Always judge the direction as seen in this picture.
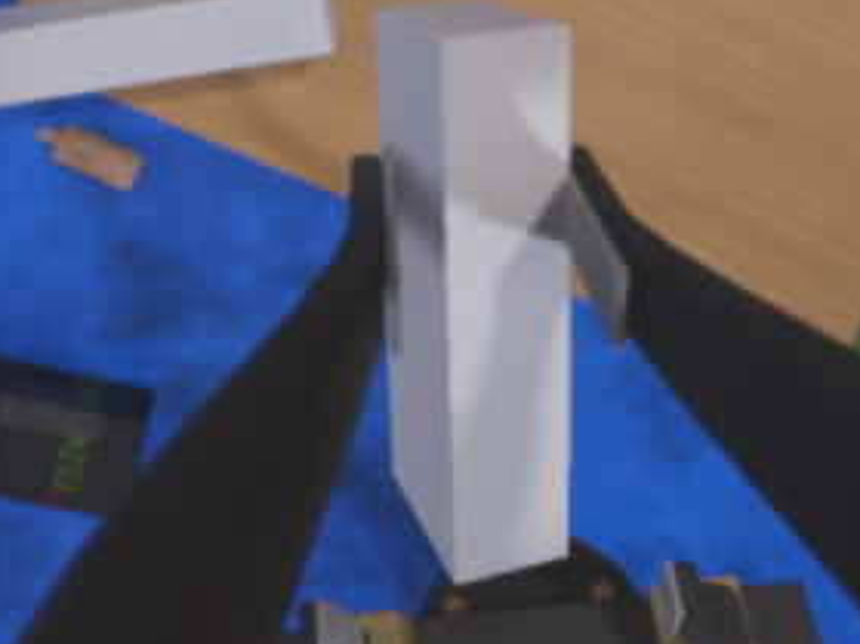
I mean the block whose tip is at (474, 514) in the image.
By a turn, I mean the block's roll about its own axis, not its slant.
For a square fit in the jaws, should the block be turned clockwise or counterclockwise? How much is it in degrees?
Clockwise, 18 degrees
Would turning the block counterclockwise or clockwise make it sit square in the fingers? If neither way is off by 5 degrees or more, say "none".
Clockwise
